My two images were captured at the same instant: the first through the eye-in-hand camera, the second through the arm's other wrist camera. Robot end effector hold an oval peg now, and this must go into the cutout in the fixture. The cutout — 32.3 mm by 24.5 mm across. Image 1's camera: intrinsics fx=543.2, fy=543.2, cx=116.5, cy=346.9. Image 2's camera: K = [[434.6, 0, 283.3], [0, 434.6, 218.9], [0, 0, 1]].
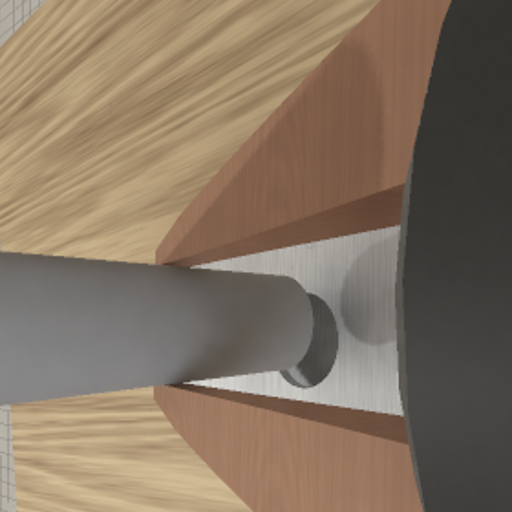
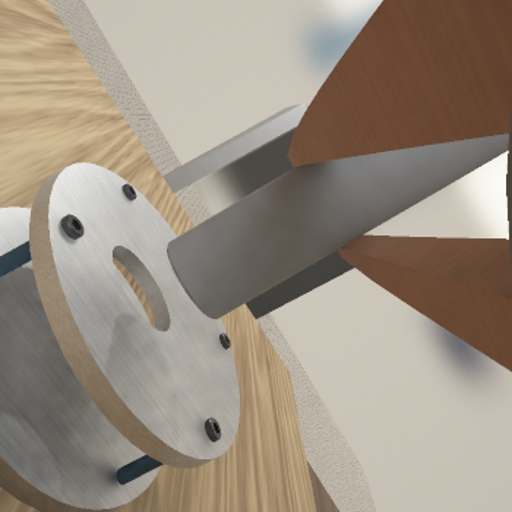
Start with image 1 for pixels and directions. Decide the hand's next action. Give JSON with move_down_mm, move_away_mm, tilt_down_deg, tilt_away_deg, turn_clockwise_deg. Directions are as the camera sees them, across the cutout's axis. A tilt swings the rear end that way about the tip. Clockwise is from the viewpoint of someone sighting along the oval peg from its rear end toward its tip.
{"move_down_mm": 5.5, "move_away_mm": 1.1, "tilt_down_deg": -2, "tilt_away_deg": -1, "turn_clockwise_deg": -2}
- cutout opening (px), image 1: (303, 340)
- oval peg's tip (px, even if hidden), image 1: (282, 322)
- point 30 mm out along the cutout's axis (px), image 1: (252, 340)
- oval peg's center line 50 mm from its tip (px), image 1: (176, 325)
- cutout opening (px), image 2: (142, 288)
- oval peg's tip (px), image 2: (191, 282)
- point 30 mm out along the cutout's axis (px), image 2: (223, 245)
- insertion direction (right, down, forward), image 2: [-0.88, 0.47, 0.06]
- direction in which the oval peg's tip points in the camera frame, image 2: [-0.86, 0.51, 0.05]
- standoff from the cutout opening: 15.1 mm
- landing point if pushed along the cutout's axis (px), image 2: (150, 303)
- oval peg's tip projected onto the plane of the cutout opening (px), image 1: (306, 324)
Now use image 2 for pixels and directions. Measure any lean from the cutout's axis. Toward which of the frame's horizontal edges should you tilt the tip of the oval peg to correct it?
Toward the top edge
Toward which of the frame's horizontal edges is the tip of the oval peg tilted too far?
Toward the bottom edge
